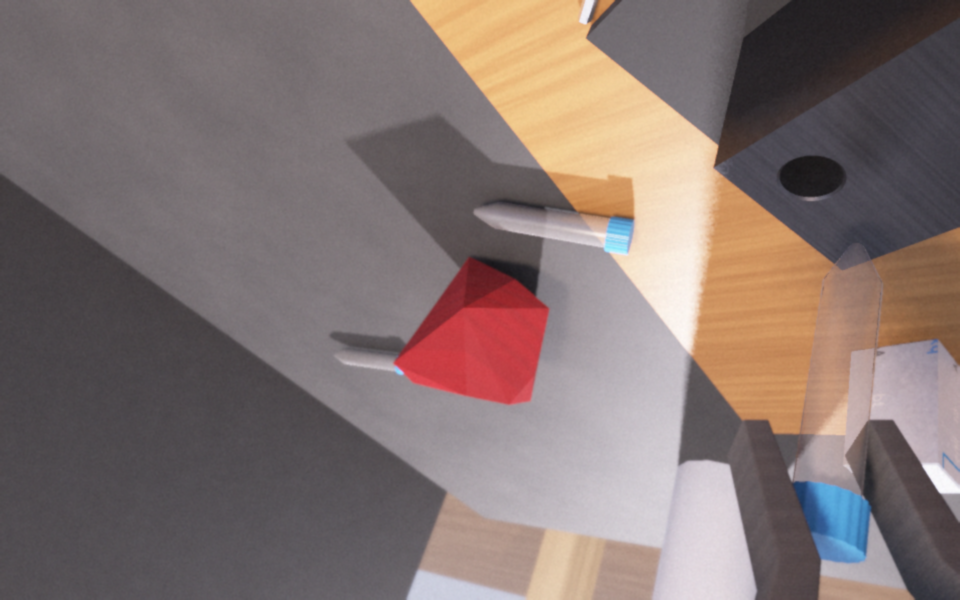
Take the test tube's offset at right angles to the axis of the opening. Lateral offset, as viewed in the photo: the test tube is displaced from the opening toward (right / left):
Right
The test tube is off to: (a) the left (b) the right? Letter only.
b
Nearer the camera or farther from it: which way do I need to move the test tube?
Nearer the camera.
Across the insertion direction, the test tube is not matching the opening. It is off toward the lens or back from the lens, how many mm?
Back from the lens, 8 mm.
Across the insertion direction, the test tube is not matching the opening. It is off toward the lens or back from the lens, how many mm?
Back from the lens, 8 mm.
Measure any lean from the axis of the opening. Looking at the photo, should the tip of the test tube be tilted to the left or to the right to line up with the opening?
To the left.
